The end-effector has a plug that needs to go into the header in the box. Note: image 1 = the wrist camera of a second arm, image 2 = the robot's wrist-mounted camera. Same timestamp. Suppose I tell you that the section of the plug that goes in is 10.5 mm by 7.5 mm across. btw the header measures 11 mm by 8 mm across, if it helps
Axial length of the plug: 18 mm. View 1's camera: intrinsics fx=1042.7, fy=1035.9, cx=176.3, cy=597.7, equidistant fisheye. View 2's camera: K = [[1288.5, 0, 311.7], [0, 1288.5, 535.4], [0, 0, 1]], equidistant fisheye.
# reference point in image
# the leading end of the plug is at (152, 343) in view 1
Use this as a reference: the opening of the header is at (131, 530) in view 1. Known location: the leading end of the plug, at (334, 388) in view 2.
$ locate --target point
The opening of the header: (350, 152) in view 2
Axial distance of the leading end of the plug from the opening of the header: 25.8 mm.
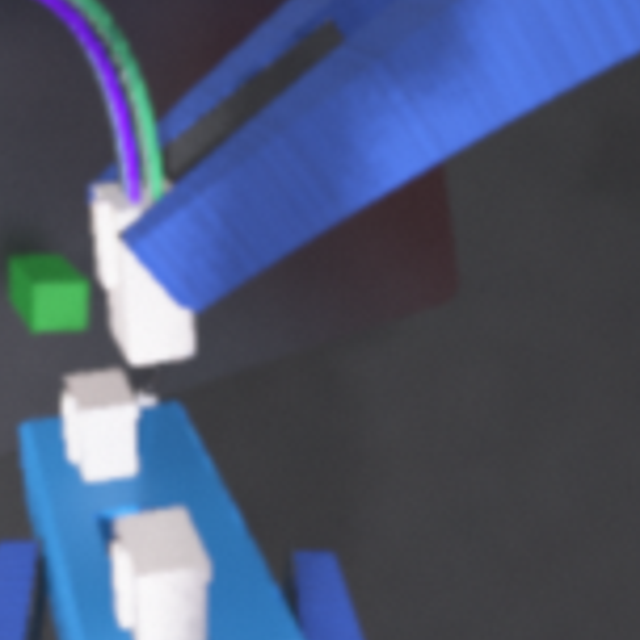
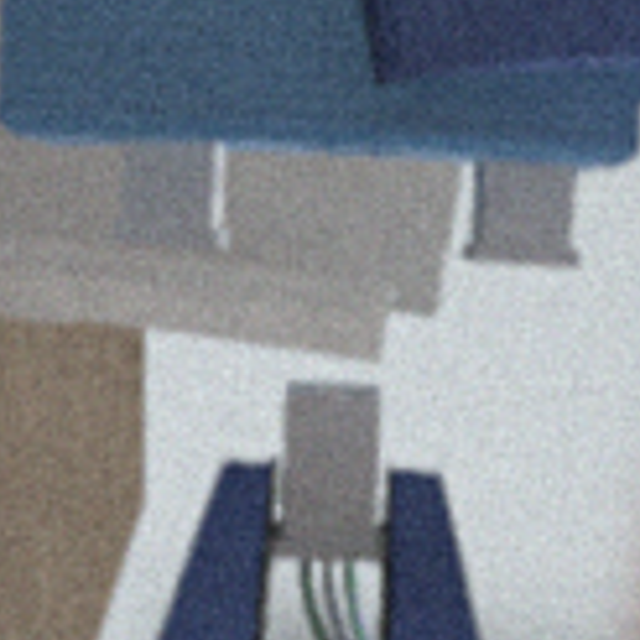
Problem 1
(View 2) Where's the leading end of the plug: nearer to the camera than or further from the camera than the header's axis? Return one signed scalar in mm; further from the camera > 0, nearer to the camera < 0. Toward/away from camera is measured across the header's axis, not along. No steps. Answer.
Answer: -3.8
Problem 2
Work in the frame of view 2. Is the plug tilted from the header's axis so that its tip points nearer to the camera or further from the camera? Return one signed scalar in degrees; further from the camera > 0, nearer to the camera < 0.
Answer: -2
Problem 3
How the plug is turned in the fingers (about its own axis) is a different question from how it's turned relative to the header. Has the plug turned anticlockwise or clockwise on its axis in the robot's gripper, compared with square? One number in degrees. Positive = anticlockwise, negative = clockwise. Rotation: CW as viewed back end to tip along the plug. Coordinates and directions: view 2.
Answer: 0
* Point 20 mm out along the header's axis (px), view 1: (123, 392)
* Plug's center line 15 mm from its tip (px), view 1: (143, 223)
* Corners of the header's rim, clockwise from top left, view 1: (93, 512), (152, 504), (170, 549), (108, 558)
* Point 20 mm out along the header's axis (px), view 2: (340, 331)
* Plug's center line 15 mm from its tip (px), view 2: (328, 520)
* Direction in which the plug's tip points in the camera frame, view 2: [0.04, -0.96, -0.28]
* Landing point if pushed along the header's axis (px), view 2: (347, 150)
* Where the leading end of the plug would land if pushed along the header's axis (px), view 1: (159, 524)
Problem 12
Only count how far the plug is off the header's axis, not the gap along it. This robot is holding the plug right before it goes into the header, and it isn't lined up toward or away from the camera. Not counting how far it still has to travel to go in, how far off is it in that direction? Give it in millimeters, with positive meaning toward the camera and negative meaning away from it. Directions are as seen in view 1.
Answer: -1.1 mm
